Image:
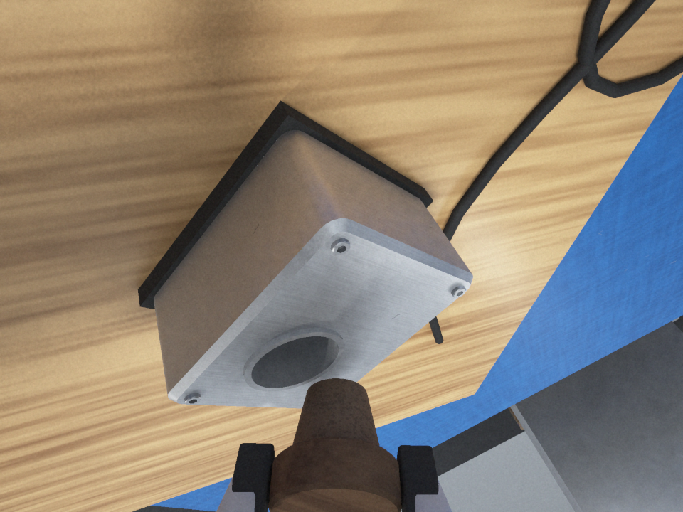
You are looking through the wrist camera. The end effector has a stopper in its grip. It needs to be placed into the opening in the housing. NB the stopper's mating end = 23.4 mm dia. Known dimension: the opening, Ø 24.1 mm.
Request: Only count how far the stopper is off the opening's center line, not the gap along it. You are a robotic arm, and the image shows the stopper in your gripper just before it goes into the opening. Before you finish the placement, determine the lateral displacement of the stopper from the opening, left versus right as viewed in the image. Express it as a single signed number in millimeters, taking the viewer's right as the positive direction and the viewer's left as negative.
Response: +8 mm
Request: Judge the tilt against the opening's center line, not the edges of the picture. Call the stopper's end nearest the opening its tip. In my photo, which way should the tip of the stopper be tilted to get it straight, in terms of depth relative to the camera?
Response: Toward the camera
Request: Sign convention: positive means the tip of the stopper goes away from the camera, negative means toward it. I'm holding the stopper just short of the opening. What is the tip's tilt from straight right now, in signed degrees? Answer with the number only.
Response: 9.7
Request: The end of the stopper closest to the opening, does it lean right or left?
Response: It leans right.
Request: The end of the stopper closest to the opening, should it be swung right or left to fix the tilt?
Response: It should be swung left.
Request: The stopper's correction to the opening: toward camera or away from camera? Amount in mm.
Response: Toward camera, 19 mm.
